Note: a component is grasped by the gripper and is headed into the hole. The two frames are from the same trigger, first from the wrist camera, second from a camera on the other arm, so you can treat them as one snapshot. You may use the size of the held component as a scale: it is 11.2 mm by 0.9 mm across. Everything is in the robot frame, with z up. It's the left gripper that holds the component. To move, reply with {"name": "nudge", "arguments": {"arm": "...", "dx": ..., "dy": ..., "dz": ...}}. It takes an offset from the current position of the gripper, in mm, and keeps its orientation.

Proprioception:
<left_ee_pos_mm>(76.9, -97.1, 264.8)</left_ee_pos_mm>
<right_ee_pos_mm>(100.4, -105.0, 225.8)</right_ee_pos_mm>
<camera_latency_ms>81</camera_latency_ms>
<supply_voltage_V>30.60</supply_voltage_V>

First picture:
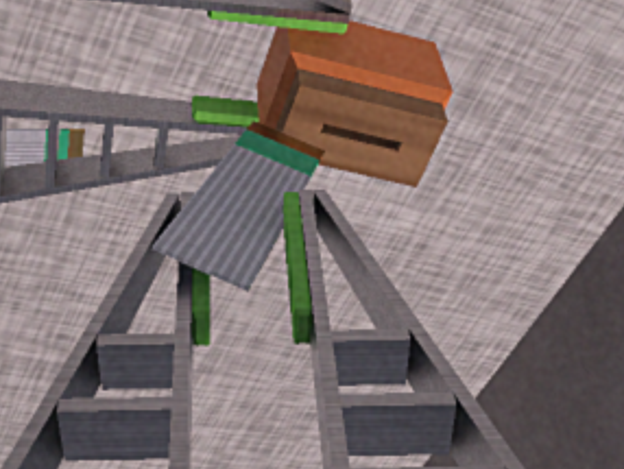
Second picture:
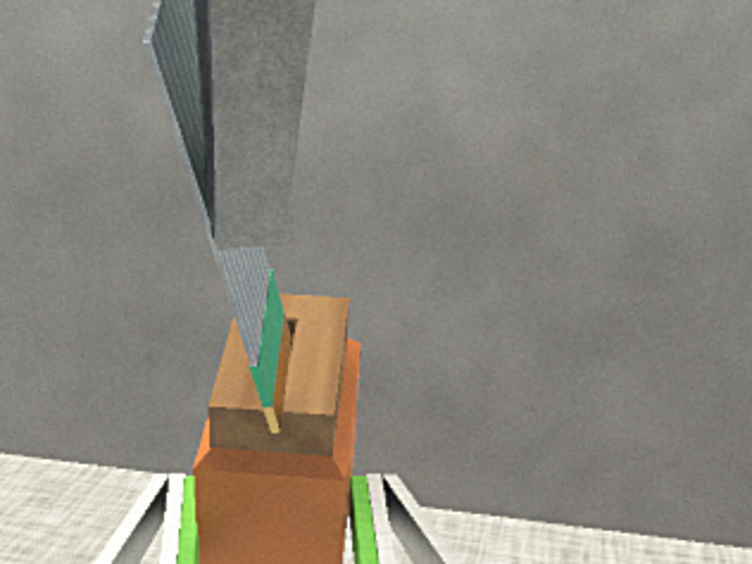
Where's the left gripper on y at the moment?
-97.1
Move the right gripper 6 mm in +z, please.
{"name": "nudge", "arguments": {"arm": "right", "dx": 0.0, "dy": 0.0, "dz": 6.0}}
